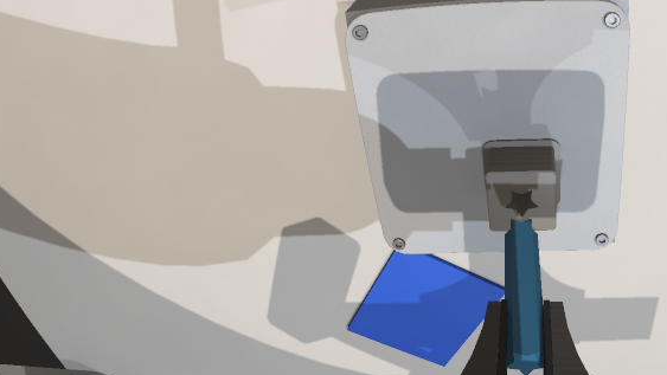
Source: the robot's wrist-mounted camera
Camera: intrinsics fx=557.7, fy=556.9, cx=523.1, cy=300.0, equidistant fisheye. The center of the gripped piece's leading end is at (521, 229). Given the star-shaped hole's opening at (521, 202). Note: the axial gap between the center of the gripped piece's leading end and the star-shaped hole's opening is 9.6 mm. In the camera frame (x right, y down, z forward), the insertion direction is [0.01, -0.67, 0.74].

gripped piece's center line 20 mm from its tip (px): (522, 276)
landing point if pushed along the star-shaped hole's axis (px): (521, 211)

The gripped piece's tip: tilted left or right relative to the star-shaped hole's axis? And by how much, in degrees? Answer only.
2° left

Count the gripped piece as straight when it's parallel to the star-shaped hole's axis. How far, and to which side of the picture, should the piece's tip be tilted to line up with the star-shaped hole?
2° to the right

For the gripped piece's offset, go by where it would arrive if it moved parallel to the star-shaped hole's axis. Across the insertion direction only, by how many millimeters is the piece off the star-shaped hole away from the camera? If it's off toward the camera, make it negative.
+3.3 mm
